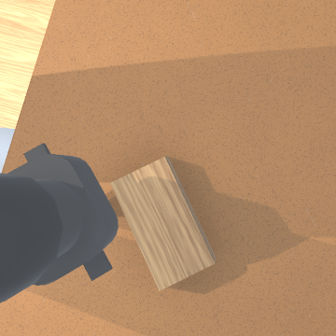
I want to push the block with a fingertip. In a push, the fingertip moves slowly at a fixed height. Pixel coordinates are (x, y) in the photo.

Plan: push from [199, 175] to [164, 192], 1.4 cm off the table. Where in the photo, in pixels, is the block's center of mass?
[164, 220]

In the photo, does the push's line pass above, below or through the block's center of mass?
Above it

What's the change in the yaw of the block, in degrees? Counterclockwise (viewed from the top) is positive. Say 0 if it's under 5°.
21
